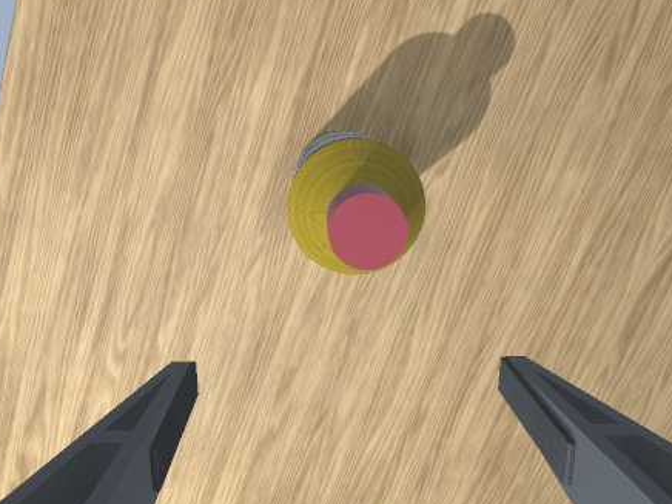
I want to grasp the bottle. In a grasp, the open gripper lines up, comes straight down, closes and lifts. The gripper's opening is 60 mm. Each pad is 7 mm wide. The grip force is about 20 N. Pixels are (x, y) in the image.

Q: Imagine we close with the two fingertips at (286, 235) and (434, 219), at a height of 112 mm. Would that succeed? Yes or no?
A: Yes
